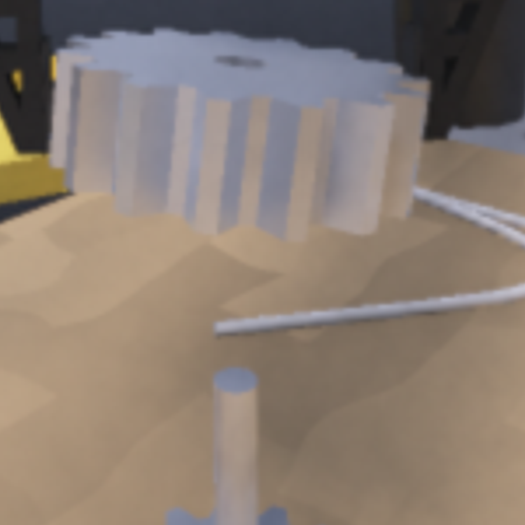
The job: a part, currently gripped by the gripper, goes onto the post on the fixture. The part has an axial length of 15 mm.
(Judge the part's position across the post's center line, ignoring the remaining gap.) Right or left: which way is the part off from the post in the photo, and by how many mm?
Left, 0.8 mm
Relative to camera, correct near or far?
Far
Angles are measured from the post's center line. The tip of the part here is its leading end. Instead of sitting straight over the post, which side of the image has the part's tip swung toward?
Left
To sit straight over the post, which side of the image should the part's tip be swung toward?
Right
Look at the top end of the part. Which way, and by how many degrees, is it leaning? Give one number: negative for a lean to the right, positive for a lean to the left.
-6°
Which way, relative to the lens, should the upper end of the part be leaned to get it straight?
Toward the lens
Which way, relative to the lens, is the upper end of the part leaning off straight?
Away from the lens
